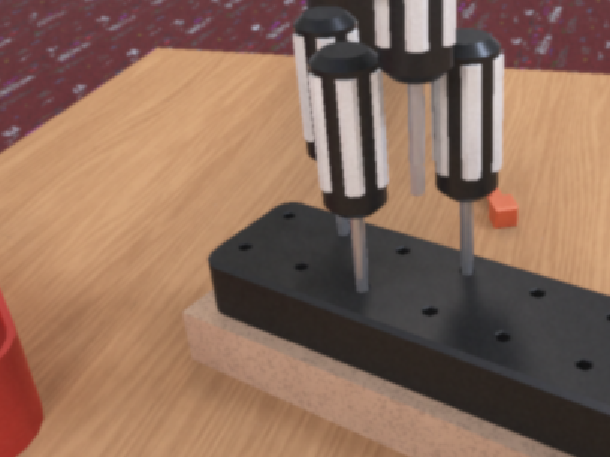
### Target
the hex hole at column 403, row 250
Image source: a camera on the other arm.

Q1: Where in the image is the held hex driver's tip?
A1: (417, 193)
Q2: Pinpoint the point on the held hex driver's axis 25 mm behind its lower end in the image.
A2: (416, 111)
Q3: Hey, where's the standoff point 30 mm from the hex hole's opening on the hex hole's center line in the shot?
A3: (399, 174)
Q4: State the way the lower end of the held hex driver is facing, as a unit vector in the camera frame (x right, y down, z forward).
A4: [0.02, 0.89, 0.46]
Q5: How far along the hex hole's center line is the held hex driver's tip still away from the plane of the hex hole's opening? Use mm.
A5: 42 mm
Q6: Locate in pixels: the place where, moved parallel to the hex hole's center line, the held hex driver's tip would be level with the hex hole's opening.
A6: (422, 311)
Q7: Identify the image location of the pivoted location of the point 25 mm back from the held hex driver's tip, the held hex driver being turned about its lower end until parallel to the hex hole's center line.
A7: (414, 112)
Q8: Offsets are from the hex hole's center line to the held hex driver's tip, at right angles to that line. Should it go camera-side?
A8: No.
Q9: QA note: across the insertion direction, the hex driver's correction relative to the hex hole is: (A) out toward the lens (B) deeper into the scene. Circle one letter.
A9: B
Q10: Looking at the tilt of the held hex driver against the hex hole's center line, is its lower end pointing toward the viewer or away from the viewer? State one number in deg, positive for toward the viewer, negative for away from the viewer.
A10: 2
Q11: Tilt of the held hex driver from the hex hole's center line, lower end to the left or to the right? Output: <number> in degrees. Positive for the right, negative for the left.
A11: -1
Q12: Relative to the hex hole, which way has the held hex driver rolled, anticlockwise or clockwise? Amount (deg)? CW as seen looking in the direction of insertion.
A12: Unclear from this view: probably between 43 deg clockwise and 2 deg anticlockwise. I'd look again from closer, or from another side.
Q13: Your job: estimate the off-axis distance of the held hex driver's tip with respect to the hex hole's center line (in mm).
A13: 35
